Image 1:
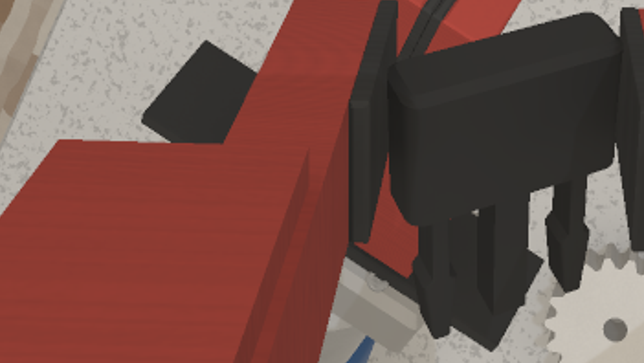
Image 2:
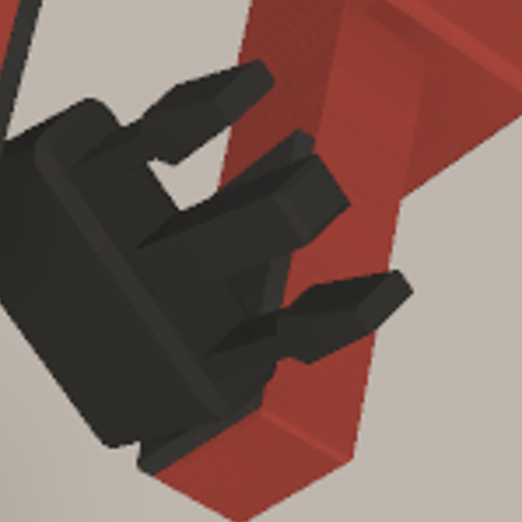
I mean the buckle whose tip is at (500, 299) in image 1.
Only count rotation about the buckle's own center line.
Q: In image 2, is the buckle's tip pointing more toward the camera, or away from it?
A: Toward
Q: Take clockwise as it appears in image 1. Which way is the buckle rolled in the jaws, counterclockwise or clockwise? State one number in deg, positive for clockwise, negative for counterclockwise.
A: -26
